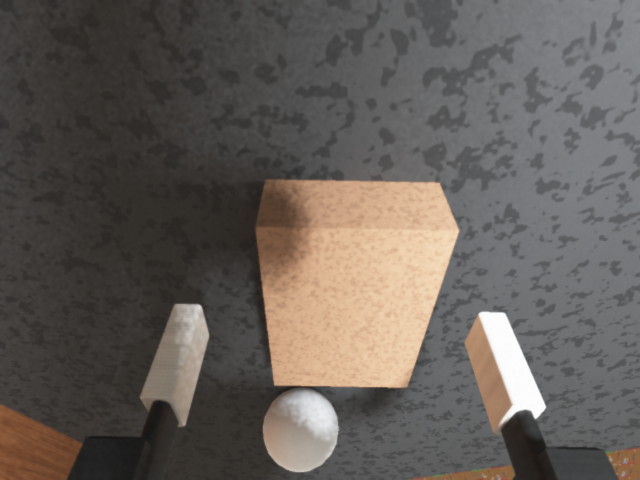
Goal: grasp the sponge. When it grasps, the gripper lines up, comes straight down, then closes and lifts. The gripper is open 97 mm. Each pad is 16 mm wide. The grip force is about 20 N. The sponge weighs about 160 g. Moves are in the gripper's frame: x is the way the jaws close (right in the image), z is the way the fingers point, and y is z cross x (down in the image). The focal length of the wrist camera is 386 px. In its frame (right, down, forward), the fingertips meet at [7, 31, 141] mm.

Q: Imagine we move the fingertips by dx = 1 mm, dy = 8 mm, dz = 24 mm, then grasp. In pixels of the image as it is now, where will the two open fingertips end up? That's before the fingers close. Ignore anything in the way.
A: [223, 286] and [450, 293]

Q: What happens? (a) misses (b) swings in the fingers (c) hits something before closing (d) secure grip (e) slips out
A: d

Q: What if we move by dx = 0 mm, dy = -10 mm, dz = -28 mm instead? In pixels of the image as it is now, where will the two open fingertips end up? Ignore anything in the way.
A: [178, 377] and [506, 385]

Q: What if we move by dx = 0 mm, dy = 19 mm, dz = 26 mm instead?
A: [225, 298] and [441, 305]

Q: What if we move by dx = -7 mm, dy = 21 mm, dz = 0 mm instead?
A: [195, 351] and [437, 358]

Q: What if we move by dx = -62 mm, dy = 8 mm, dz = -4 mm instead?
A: [38, 337] and [302, 345]
